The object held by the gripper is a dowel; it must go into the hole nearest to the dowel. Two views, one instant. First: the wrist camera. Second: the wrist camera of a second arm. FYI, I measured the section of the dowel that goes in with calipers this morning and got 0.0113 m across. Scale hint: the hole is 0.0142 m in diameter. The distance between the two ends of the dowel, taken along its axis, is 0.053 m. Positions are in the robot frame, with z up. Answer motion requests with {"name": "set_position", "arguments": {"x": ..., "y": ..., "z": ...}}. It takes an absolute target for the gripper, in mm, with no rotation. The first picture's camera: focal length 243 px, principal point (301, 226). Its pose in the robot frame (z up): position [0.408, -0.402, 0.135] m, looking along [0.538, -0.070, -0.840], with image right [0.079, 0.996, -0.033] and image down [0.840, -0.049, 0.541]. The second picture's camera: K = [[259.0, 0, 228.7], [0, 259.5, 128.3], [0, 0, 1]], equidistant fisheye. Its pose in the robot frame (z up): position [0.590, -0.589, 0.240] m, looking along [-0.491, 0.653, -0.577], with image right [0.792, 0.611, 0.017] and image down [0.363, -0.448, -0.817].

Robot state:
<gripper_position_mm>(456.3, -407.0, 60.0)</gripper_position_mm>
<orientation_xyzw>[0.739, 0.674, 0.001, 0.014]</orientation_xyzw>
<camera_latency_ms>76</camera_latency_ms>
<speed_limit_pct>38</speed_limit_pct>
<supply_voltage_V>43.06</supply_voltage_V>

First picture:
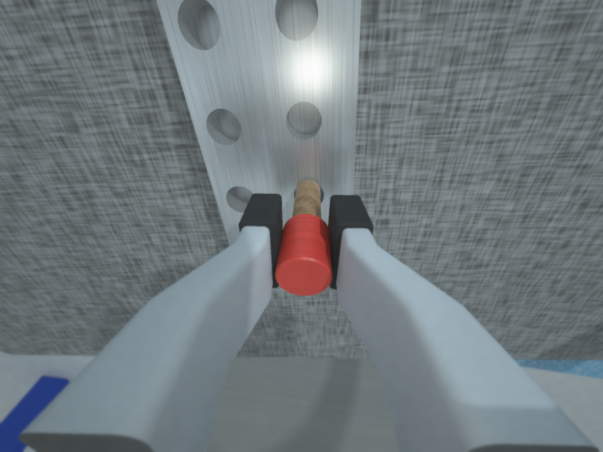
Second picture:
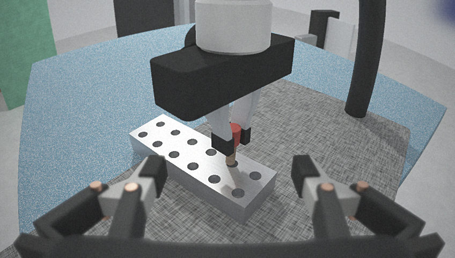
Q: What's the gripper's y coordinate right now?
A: -407.0
